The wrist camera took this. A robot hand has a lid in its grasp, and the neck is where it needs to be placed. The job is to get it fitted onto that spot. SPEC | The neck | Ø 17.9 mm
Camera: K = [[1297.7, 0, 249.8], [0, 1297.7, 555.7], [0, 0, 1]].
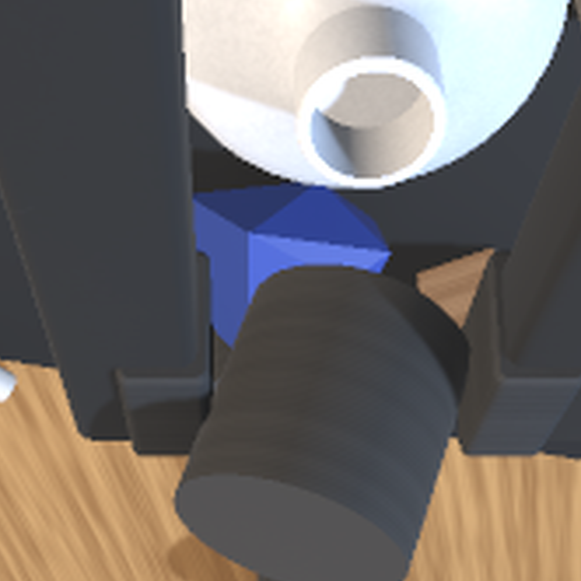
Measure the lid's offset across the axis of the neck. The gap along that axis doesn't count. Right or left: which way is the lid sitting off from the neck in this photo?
left
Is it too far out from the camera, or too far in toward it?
Too far out from the camera, 2.1 mm.
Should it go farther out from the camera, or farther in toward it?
Farther in toward the camera, 2.1 mm.
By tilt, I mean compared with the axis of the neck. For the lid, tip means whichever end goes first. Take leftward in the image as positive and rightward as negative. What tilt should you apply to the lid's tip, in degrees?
21°
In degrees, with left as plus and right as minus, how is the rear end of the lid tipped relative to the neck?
+21°
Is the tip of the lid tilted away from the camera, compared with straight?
No
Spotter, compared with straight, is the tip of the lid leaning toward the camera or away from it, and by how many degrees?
Toward the camera, 11°
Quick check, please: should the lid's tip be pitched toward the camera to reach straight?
No
